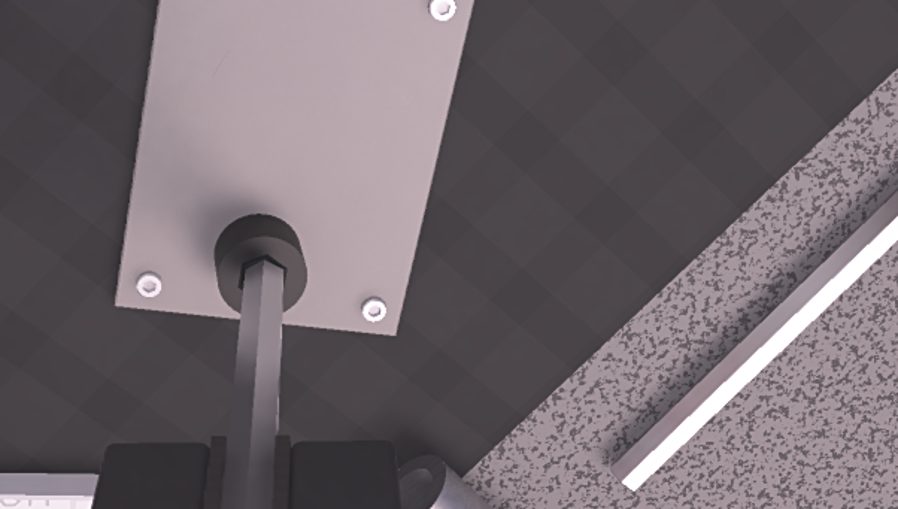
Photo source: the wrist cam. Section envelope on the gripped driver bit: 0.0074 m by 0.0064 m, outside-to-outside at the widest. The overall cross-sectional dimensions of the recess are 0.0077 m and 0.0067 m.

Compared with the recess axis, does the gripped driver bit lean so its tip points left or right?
right

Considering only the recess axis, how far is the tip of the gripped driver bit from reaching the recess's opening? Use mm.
3.7 mm

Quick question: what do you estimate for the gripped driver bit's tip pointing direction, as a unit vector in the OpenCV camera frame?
[-0.02, -0.39, 0.92]

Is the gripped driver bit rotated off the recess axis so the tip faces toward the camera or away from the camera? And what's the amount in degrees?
away, 2 degrees

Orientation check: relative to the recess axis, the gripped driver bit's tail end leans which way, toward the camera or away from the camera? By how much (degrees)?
toward, 2 degrees

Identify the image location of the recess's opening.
(262, 277)

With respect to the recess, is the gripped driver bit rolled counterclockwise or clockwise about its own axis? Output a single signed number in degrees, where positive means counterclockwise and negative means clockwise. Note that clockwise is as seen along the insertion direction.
11

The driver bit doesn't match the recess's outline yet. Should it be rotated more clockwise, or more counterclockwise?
It should be rotated more clockwise.

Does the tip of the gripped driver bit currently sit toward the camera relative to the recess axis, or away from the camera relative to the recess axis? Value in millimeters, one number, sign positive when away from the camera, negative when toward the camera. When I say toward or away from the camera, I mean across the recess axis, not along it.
-1.7

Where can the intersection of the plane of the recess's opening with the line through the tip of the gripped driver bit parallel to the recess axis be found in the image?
(262, 268)

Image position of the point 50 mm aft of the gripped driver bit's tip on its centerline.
(253, 434)

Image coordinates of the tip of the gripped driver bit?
(264, 278)
